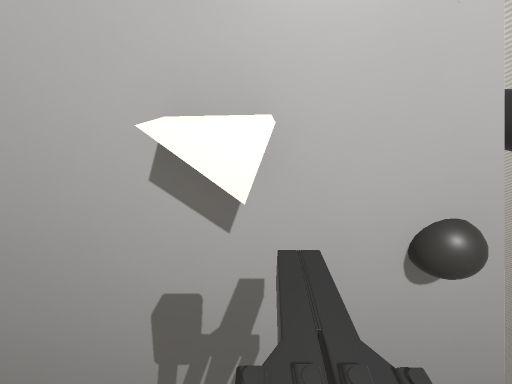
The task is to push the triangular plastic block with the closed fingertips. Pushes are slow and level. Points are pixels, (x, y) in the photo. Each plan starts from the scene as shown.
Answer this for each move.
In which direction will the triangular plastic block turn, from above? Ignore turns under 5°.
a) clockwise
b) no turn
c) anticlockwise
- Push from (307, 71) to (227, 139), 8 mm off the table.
a
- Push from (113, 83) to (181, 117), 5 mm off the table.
c
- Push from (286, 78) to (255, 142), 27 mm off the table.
a
